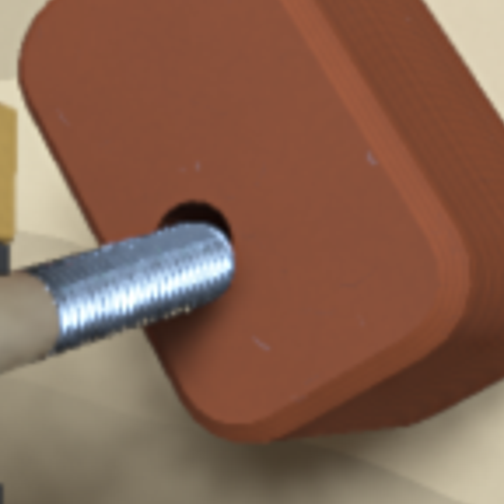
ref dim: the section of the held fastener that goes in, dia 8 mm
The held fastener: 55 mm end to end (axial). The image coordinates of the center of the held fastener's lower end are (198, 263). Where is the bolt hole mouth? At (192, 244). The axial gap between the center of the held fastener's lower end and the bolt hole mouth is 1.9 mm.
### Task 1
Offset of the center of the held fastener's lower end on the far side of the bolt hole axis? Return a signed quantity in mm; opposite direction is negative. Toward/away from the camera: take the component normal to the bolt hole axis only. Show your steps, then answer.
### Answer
Tip at (198, 263), bolt hole at (192, 244)
Gap along the axis ≈ 1.9 mm
Pushed straight in, it lands at (208, 263)
Its miss has a component of 18.2 px towards the camera
Scale that way ≈ 9.54 px/mm
Offset = 18.2 / 9.54 = 1.9 mm
Answer: -1.9
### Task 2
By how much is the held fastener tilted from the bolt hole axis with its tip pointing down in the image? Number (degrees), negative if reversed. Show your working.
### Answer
Tip at (198, 263)
20 mm back along its center line: (83, 298)
If it were straight, that would be at (81, 256)
The difference has a component of 41.9 px down in the image
At about 11.7 px/mm, that's 41.9 / 11.7 = 3.6 mm
Its tail end leans asin(3.6 / 20) = 10° that way, so its tip points up in the image
Answer: -10
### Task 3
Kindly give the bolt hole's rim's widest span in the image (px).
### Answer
88
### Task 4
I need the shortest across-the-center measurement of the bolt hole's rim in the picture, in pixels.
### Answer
79
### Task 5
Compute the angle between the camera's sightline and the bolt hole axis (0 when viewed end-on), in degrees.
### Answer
29
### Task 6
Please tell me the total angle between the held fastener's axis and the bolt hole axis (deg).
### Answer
10
